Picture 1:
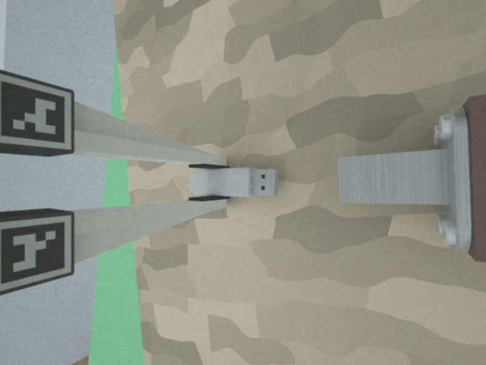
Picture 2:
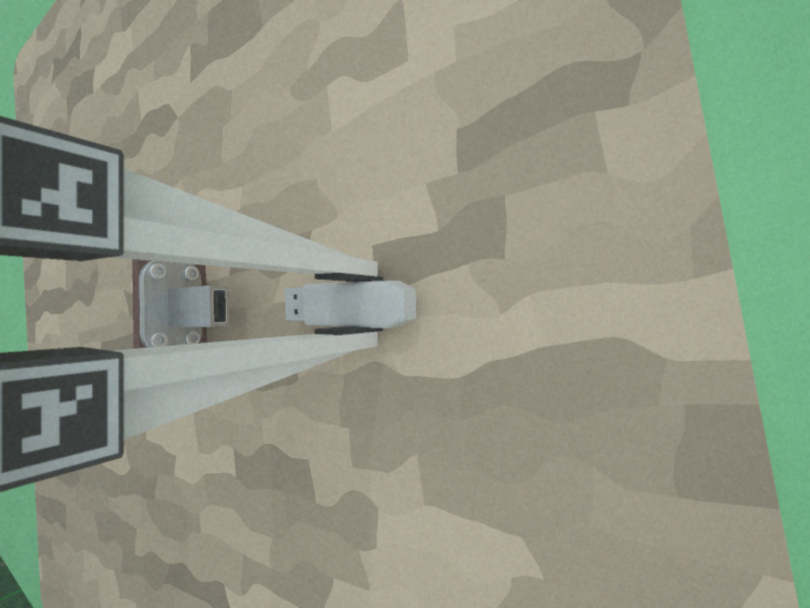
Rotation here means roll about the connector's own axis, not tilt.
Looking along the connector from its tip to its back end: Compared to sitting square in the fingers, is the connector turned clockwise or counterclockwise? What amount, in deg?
3° clockwise

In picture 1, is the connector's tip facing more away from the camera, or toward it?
Toward

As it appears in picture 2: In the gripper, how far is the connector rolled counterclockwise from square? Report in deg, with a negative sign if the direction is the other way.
3
